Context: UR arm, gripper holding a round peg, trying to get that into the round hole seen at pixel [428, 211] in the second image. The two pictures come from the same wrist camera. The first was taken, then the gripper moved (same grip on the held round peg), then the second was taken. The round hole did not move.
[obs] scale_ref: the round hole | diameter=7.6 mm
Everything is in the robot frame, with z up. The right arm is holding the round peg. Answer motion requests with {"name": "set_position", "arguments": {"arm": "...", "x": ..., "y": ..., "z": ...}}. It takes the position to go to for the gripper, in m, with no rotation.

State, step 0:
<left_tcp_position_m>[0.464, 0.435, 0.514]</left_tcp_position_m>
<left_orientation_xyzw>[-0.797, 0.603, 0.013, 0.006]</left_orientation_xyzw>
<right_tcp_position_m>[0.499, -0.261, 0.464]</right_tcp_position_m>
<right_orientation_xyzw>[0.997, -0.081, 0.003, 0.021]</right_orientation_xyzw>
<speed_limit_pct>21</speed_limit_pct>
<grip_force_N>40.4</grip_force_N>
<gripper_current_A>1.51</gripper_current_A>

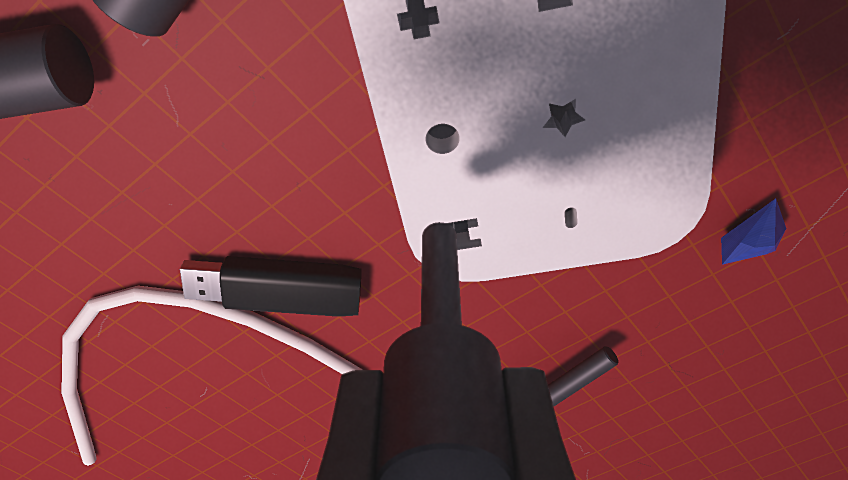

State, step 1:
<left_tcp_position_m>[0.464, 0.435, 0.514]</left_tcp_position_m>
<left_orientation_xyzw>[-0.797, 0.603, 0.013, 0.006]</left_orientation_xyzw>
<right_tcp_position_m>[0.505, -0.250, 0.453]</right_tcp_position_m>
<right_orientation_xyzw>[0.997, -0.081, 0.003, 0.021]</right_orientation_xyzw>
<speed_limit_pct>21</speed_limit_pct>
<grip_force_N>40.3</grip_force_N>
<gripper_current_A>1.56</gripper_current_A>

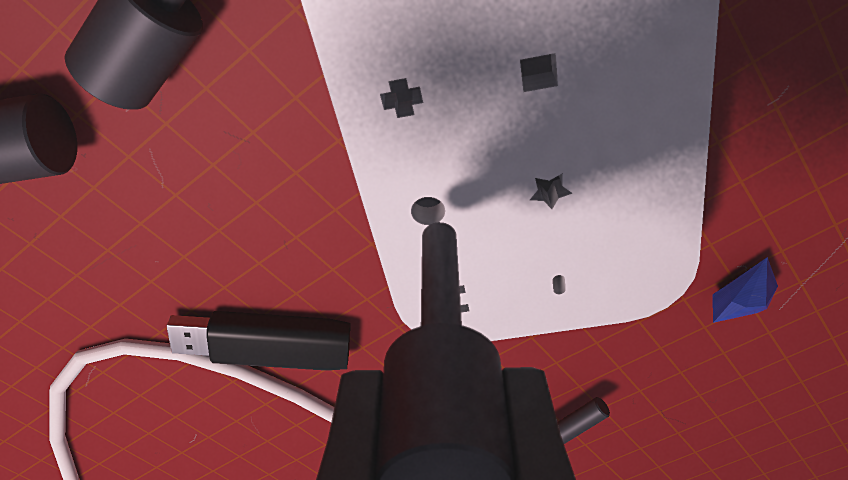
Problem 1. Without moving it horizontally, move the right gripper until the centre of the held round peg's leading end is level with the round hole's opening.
{"name": "set_position", "arguments": {"arm": "right", "x": 0.505, "y": -0.250, "z": 0.442}}
